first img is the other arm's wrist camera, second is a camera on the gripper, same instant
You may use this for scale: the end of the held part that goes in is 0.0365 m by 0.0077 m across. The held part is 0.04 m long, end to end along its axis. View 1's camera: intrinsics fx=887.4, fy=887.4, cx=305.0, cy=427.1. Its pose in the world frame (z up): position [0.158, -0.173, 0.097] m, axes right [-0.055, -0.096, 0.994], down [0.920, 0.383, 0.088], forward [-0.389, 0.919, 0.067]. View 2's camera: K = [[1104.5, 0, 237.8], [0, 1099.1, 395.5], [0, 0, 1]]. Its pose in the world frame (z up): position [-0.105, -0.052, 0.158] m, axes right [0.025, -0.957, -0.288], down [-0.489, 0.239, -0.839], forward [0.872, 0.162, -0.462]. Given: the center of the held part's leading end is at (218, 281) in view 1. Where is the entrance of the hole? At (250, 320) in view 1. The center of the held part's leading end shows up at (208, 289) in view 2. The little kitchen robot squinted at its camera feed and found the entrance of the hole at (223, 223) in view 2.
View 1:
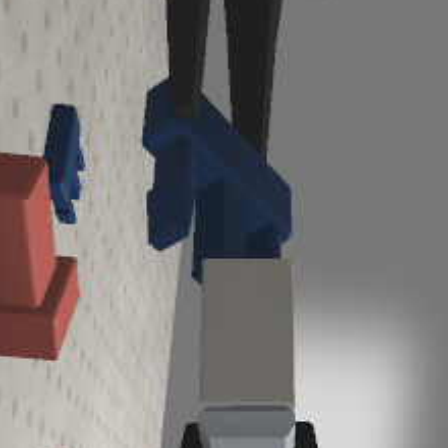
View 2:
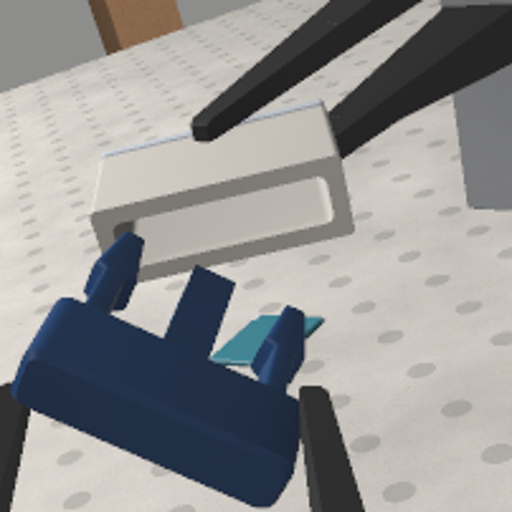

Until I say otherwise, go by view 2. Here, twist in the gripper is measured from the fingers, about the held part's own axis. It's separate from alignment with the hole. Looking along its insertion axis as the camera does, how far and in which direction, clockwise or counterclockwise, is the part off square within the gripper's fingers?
It's 21° clockwise off square in the fingers.
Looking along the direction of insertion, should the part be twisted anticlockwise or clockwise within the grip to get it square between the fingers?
anticlockwise
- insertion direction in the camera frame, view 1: [0.02, 0.94, -0.35]
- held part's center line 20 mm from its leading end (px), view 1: (220, 209)
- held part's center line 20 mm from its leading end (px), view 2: (182, 355)
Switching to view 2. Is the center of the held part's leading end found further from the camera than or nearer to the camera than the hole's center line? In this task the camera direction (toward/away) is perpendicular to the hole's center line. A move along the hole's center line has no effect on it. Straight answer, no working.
further
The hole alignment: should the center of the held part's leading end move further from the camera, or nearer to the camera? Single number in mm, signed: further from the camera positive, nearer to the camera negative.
-7.1
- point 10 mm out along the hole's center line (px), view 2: (224, 248)
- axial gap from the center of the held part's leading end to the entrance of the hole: 10.8 mm
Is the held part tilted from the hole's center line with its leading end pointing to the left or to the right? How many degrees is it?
right, 12°
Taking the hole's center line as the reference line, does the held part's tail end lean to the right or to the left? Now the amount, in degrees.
left, 12°
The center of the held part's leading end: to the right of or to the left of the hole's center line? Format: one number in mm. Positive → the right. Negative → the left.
-2.9
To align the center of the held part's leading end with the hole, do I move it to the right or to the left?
right
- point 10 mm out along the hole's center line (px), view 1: (250, 273)
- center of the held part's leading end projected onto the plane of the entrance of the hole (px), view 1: (217, 330)
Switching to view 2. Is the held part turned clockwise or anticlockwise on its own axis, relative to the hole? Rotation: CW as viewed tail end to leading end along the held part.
clockwise
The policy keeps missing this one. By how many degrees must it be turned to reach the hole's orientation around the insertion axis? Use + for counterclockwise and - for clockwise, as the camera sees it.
37°
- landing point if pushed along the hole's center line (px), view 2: (207, 261)
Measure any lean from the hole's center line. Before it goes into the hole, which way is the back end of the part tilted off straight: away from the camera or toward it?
The back end is tilted 3° away from the camera.
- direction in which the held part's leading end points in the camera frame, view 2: [0.17, -0.58, 0.80]
